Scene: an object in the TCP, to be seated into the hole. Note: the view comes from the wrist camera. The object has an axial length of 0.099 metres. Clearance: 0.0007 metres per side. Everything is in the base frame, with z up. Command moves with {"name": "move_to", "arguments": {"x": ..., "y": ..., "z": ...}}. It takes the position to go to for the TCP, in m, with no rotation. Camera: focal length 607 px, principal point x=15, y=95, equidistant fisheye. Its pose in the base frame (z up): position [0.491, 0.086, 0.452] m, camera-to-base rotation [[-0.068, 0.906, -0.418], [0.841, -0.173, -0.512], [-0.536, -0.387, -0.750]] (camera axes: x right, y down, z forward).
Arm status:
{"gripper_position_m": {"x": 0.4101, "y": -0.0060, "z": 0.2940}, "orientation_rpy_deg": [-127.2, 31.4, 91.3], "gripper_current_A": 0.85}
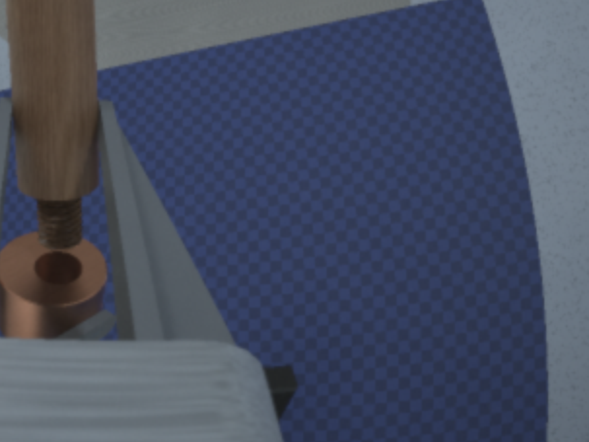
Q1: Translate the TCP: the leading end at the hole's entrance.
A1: {"name": "move_to", "arguments": {"x": 0.4194, "y": -0.0081, "z": 0.2907}}
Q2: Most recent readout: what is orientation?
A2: [-127.2, 31.4, 91.3]
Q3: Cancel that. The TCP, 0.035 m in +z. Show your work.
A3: Now at {"x": 0.4101, "y": -0.0060, "z": 0.2940}
Move by {"x": 0.0000, "y": 0.0000, "z": 0.0350}
x: 0.4101 + 0.0000 = 0.4101
y: -0.0060 + 0.0000 = -0.0060
z: 0.2940 + 0.0350 = 0.3290
=> {"name": "move_to", "arguments": {"x": 0.4101, "y": -0.0060, "z": 0.3290}}
